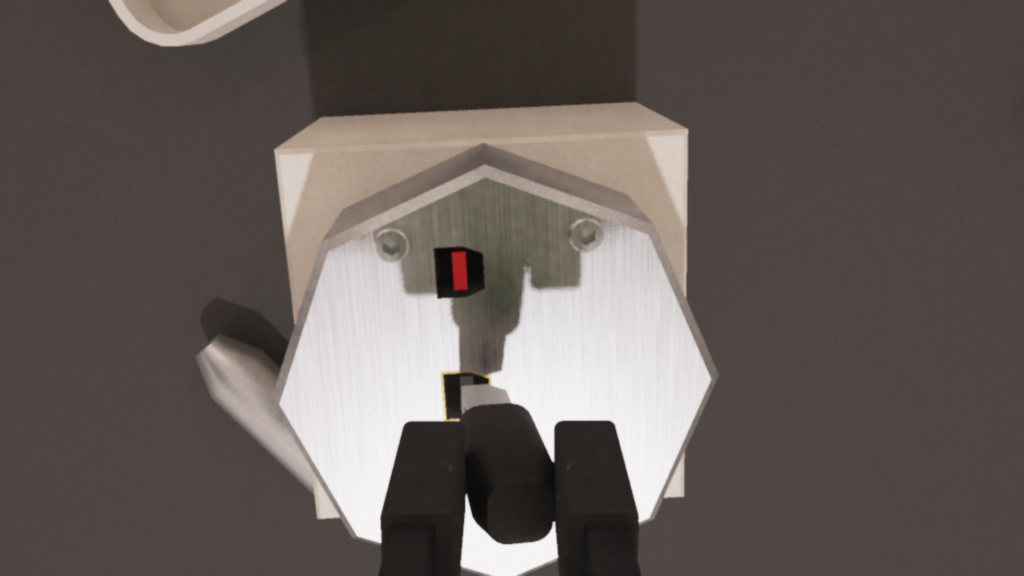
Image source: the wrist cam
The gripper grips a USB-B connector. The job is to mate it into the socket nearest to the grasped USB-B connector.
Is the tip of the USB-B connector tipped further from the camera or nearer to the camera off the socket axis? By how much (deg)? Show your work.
Tip at x=483, y=406
30 mm back along its center line: x=515, y=497
If it were straight, that would be at x=487, y=500
The difference has a component of 1.0 px nearer to the camera
At about 6.84 px/mm, that's 1.0 / 6.84 = 0.1 mm
Its tail end leans asin(0.1 / 30) = 0° that way
=> 0°
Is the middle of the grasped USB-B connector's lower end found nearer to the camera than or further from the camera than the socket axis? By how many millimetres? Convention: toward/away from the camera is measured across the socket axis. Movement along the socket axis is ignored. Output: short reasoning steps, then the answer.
Tip at x=483, y=406, socket at x=467, y=395
Gap along the axis ≈ 8.2 mm
Pushed straight in, it lands at x=483, y=387
Its miss has a component of 8.0 px nearer to the camera
Scale that way ≈ 5.44 px/mm
Offset = 8.0 / 5.44 = 1.5 mm
=> Nearer, 1.5 mm
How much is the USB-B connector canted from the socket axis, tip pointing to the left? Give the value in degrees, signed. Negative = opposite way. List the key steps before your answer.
Tip at x=483, y=406
30 mm back along its center line: x=515, y=497
If it were straight, that would be at x=487, y=500
The difference has a component of 28.1 px to the right
At about 7.64 px/mm, that's 28.1 / 7.64 = 3.7 mm
Its tail end leans asin(3.7 / 30) = 7° that way, so its tip points to the left
=> 7
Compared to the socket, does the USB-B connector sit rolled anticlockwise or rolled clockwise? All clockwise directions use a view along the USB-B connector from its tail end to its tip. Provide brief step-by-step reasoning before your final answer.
Across its tip, its midline runs from x=461, y=408 to x=506, y=405
Matched to the socket, that would run from x=461, y=409 to x=506, y=404
So it's rolled about 2° clockwise
=> Clockwise
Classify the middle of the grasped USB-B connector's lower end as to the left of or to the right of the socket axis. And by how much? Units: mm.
Right, 2.7 mm
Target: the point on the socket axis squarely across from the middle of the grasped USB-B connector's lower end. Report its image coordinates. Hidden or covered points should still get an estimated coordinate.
x=467, y=415
